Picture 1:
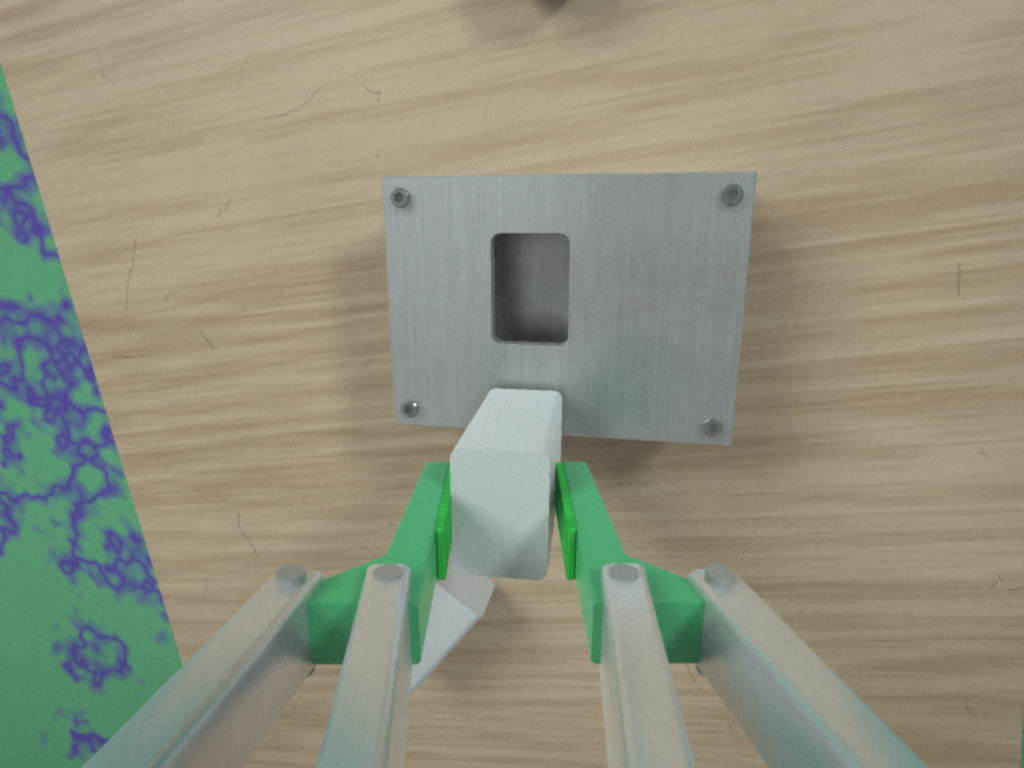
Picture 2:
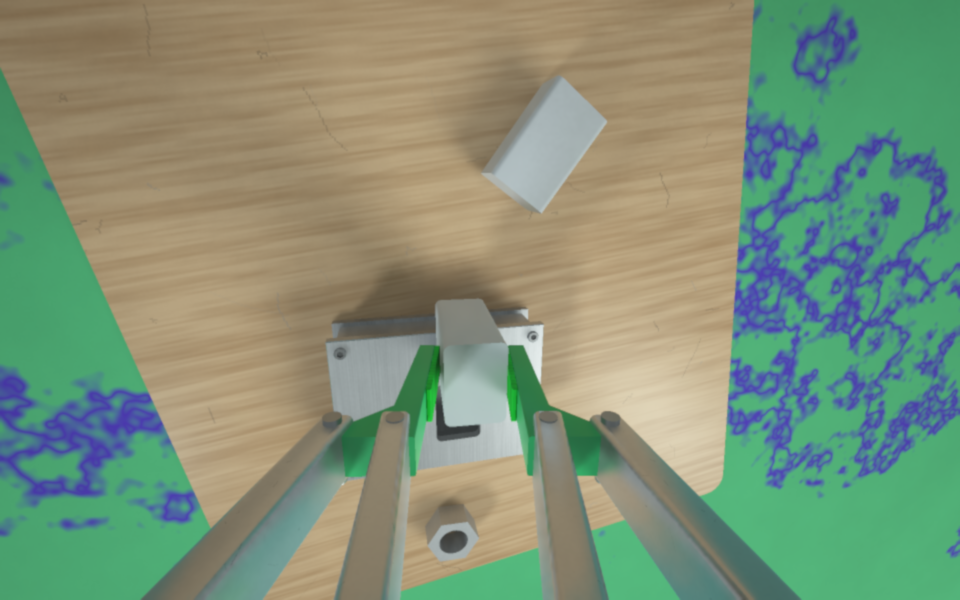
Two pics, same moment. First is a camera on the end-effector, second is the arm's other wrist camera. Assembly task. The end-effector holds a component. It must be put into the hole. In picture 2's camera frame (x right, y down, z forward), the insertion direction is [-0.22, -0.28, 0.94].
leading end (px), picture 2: (460, 331)
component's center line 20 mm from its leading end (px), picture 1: (515, 466)
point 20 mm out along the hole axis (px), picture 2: (466, 437)
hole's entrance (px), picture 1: (529, 290)
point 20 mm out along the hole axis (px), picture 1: (515, 299)
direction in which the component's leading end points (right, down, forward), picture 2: [-0.15, -0.29, 0.95]
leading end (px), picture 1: (524, 439)
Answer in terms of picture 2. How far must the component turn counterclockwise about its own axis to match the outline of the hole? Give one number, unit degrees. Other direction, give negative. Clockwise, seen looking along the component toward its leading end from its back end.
0
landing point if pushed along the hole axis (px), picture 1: (526, 436)
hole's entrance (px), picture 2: (458, 411)
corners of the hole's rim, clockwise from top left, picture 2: (434, 386), (480, 381), (480, 436), (436, 442)
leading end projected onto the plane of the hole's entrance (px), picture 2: (458, 329)
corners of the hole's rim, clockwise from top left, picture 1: (490, 232), (570, 233), (567, 346), (491, 343)
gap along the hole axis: 3 mm
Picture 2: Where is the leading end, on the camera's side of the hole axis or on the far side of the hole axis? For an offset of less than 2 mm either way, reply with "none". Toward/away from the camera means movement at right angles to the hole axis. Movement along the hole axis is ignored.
camera's side
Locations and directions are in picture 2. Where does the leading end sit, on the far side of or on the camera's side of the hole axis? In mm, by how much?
40 mm to the camera's side
